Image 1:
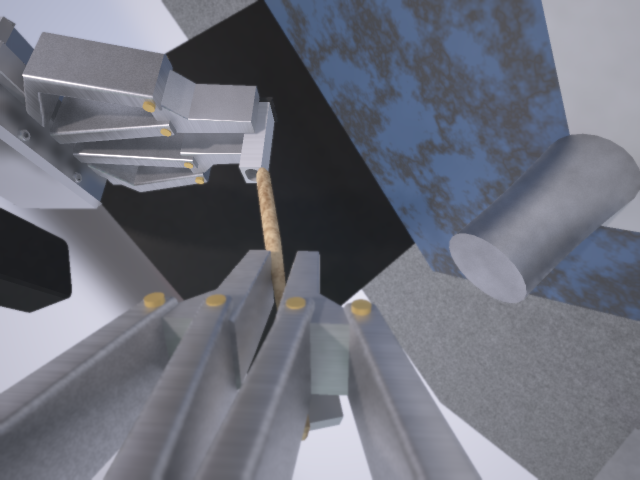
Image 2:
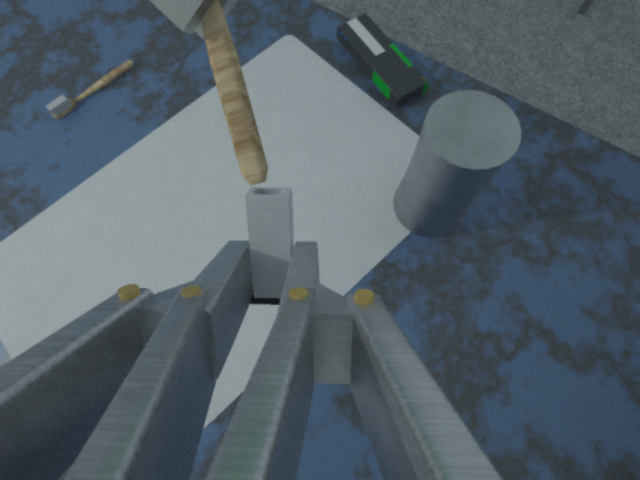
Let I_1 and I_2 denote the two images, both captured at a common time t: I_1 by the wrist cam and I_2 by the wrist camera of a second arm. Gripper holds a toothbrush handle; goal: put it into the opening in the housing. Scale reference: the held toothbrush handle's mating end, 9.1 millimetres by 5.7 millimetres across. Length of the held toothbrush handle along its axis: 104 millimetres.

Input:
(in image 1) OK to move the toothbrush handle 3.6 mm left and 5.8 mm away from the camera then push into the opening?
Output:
Not yet. Swing the toothbrush handle's tail end 10° left and 19° away from the camera, pivoting on its leading end. Twist it 9° counterclockwise, as seen from its tail end. Then make that move, and push it straight in.
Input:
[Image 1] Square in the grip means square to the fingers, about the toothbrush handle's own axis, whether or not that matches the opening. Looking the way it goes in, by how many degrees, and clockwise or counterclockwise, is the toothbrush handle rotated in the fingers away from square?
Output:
It's rotated 7° clockwise away from square.
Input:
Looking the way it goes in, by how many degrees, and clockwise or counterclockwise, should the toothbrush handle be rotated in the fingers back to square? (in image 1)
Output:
It should be rotated 7° counterclockwise back to square.
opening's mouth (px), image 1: [253, 175]
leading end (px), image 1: [262, 172]
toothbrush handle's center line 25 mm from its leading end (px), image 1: [268, 214]
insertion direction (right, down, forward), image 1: [0.05, -0.92, 0.38]
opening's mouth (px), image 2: [269, 191]
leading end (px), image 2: [258, 183]
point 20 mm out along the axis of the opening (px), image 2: [265, 124]
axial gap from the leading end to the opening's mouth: 1.3 mm
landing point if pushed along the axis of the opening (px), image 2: [258, 187]
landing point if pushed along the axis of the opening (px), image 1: [262, 169]
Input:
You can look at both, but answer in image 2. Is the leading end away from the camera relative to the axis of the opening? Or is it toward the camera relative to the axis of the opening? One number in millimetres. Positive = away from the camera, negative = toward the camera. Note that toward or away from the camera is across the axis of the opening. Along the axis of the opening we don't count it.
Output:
5.9
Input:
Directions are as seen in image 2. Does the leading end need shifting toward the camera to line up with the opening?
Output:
yes
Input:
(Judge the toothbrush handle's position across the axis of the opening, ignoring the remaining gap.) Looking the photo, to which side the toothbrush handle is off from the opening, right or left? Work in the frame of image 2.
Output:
Left
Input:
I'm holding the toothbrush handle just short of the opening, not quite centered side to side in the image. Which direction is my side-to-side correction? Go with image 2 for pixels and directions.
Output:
Rightward.
